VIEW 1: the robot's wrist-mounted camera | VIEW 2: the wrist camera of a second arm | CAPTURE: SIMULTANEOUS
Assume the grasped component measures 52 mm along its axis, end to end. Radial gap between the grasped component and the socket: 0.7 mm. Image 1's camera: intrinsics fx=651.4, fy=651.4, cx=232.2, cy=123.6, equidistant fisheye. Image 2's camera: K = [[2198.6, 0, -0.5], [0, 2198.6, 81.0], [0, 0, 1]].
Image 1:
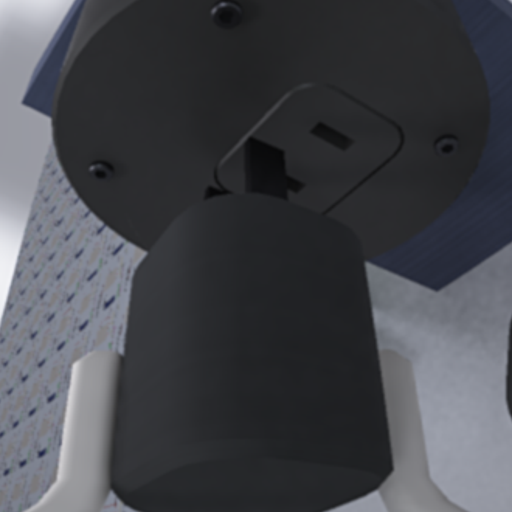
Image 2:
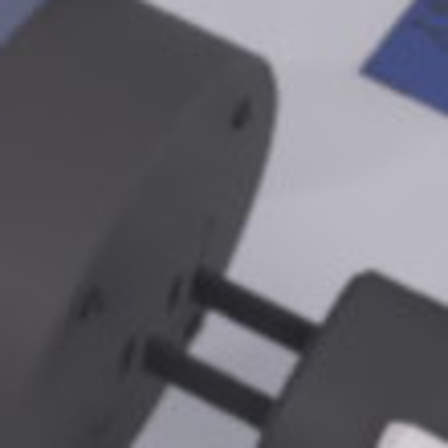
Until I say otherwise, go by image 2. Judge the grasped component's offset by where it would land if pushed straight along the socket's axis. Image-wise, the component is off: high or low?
High
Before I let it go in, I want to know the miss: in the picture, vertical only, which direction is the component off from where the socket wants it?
Up
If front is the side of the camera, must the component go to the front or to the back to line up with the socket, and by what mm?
To the back, 10.6 mm.
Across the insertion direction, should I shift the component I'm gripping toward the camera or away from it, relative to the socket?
I should shift it away from the camera.
